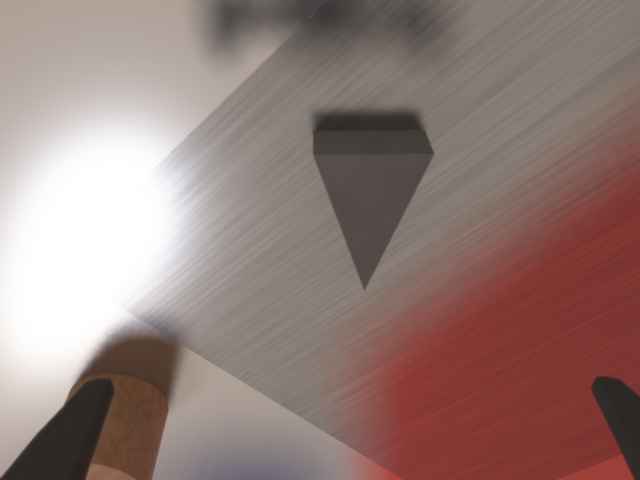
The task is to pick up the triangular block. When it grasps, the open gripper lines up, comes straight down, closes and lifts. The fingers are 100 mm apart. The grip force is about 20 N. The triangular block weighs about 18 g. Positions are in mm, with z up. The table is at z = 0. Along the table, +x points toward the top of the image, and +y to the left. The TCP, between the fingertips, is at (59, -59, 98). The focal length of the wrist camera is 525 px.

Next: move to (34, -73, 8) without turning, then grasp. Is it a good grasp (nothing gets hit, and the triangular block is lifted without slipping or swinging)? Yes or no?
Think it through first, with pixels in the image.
Open fingertips: (238, 224) and (505, 224)
Their height above the table: 8 mm
Way in: clear.
The fingers overlap it by 9 mm from their tips.
Width at the pads: 17 mm
Once gripped, the pads press on it about 20° from head-on.
Weight: about 18 g
Center of mass: (368, 192), 14 mm horizontally from the middle of where it's gripped
The pads can hold that.
Answer: Yes

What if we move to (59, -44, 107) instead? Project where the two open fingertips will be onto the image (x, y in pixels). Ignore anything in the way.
(16, 423) and (533, 420)

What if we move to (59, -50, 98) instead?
(68, 385) and (551, 382)
